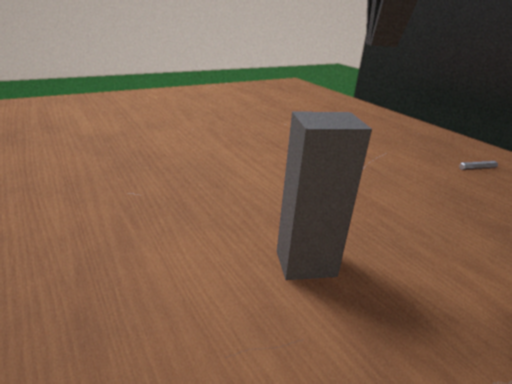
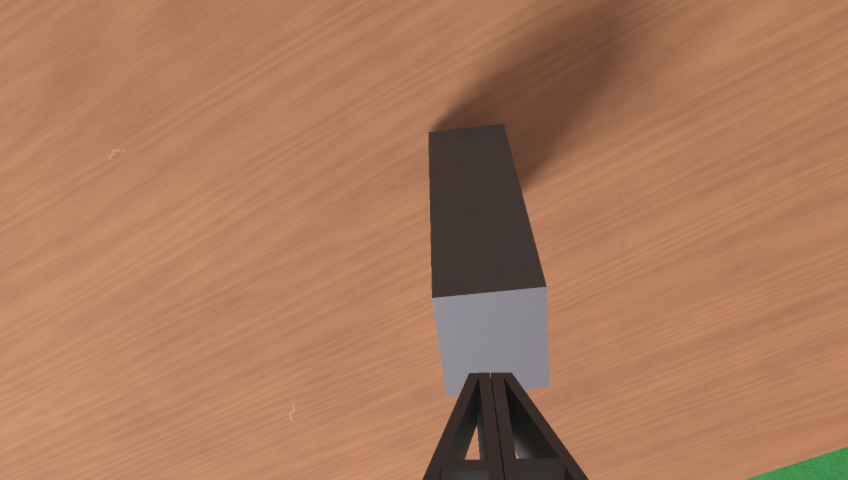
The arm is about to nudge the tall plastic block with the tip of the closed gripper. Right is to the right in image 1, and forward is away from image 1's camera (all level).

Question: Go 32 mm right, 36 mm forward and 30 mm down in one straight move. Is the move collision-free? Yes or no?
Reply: Yes
